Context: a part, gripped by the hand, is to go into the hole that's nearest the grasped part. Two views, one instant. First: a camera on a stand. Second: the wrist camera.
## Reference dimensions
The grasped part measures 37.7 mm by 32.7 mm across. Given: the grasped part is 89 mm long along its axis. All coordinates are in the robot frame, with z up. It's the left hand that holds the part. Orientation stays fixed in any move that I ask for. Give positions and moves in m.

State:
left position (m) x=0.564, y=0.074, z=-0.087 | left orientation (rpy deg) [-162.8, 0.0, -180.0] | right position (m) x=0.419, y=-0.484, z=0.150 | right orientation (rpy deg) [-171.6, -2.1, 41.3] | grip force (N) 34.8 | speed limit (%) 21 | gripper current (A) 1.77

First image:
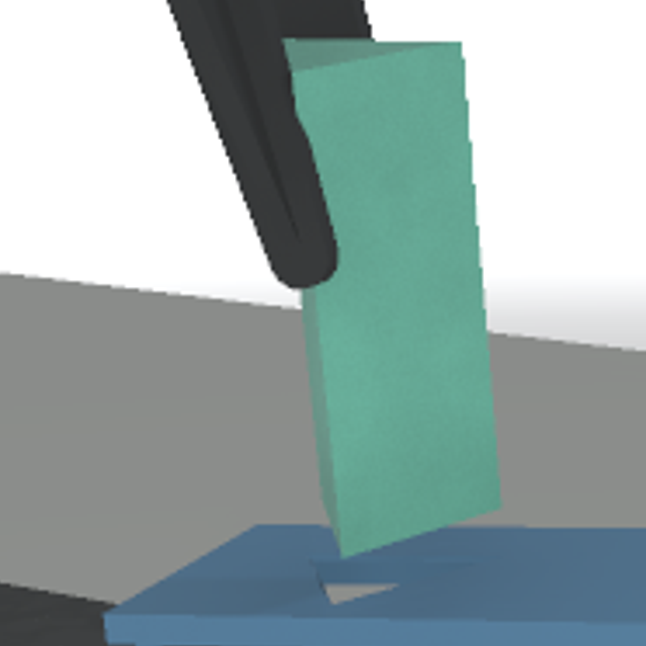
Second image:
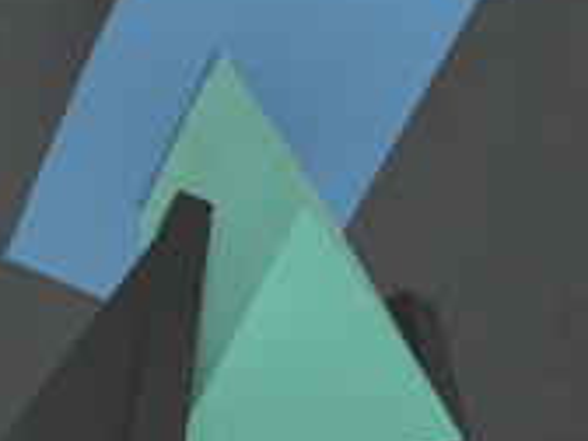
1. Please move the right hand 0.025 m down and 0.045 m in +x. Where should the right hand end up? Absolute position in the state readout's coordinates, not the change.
x=0.464, y=-0.484, z=0.125

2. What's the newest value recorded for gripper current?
1.77 A
